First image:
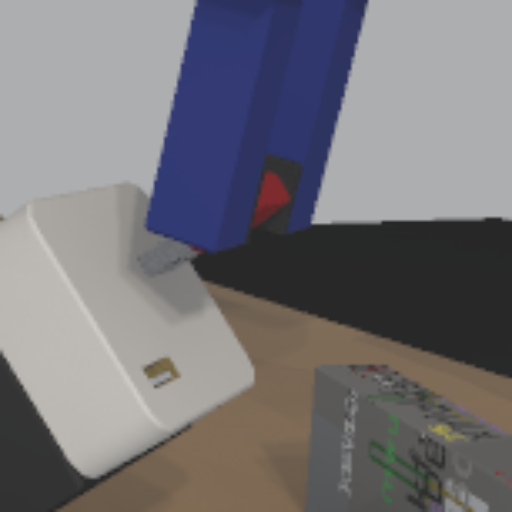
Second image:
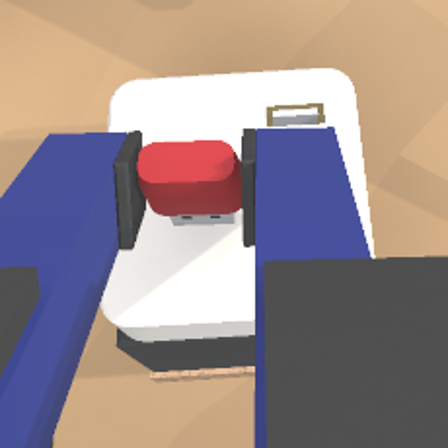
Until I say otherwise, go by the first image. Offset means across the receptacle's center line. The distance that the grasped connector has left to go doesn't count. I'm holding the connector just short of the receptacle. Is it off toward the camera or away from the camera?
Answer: It's off away from the camera.
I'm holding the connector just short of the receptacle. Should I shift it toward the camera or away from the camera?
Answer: I should shift it toward the camera.
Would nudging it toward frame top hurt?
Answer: Yes
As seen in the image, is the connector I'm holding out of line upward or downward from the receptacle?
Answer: upward
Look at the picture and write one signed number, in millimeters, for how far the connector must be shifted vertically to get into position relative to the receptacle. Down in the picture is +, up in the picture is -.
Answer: +18 mm
